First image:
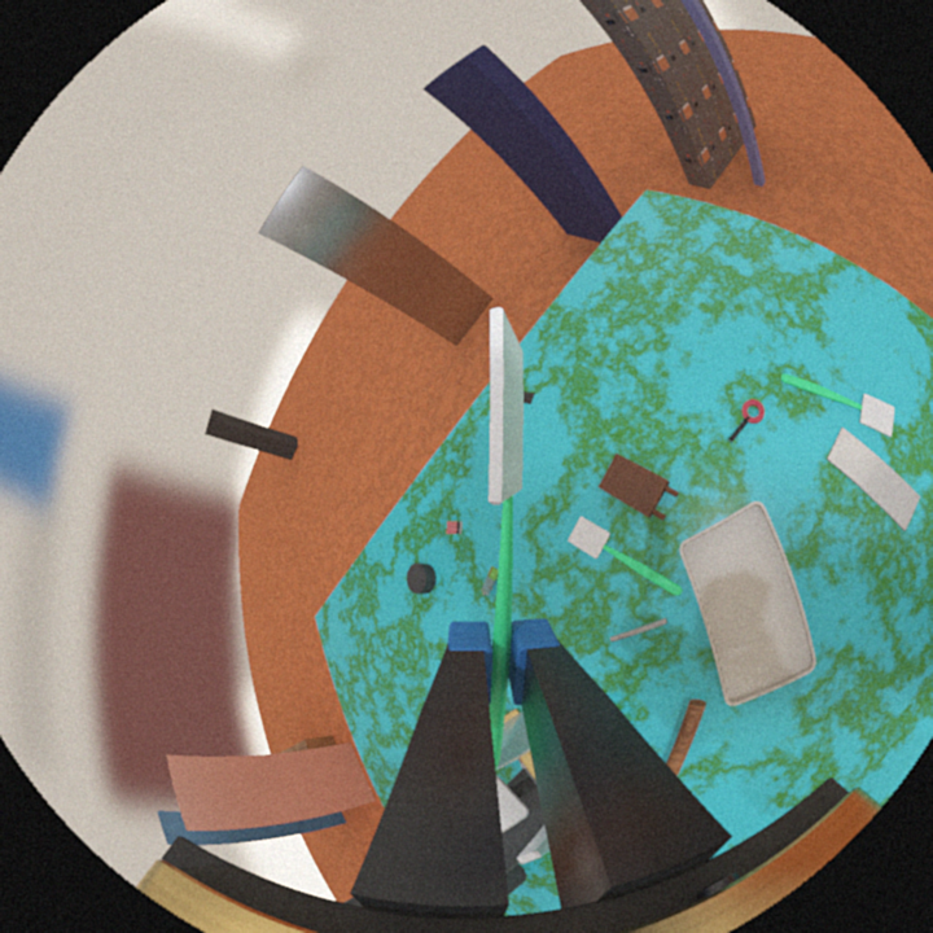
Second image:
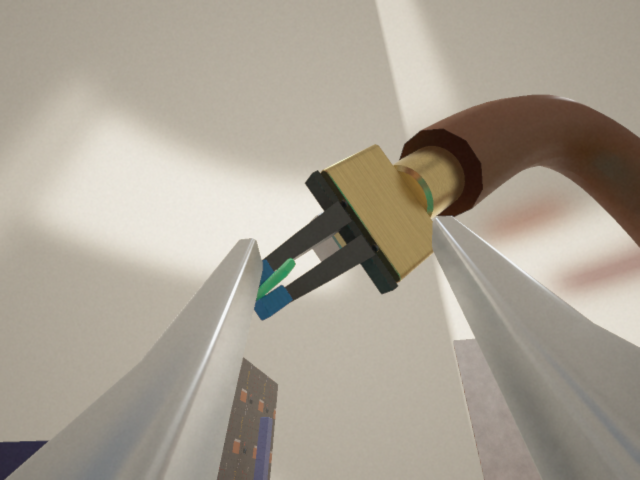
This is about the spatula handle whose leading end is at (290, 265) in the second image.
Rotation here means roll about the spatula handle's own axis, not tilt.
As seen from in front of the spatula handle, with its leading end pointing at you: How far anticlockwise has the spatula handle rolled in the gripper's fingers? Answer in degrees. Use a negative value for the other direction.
+17
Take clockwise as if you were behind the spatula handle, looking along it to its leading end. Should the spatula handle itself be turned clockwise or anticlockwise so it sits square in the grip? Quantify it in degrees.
17 deg anticlockwise
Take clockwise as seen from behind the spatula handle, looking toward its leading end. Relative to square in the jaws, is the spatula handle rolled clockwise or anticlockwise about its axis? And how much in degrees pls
17 deg clockwise
